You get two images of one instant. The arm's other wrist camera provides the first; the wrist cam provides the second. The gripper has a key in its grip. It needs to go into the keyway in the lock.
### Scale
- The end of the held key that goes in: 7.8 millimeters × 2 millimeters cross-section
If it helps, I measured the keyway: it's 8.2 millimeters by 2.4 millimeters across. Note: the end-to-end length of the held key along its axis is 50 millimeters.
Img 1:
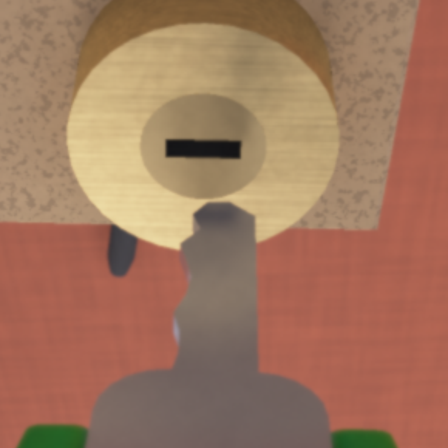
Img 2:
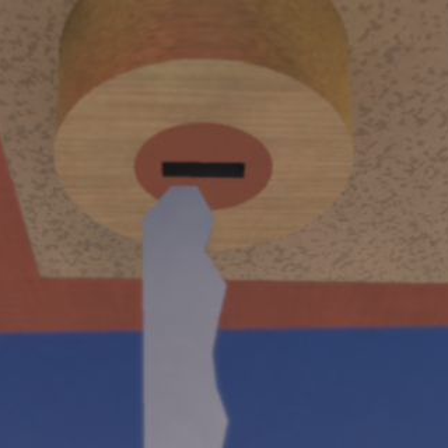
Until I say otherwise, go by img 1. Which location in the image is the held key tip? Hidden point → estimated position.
[218, 209]

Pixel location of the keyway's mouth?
[203, 148]

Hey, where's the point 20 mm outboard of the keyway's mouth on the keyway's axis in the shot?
[201, 273]

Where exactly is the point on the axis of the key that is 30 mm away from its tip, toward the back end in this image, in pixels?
[212, 375]

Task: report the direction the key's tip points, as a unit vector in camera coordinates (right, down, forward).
[0.02, -0.61, 0.79]

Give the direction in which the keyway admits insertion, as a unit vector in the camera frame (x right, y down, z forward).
[0.00, -0.75, 0.66]

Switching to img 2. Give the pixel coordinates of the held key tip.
[184, 190]

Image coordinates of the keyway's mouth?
[203, 169]

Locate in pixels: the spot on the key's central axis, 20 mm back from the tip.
[186, 401]

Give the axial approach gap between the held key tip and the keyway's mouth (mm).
5.3 mm

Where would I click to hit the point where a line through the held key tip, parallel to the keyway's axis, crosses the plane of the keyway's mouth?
[185, 142]

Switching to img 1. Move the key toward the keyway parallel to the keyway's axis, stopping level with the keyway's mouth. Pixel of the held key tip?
[218, 179]

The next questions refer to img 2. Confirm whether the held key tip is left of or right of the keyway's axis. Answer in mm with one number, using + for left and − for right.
1.8

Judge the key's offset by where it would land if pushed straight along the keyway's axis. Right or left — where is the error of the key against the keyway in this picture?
Left

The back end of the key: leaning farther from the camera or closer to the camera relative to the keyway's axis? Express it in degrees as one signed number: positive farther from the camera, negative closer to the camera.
11

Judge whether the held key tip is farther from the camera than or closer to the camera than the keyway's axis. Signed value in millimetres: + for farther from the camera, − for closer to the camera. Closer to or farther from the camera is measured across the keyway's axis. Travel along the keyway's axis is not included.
-4.1

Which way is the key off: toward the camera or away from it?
Toward the camera, 4.1 mm.

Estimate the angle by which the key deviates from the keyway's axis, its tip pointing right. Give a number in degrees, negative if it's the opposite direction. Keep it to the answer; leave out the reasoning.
-1
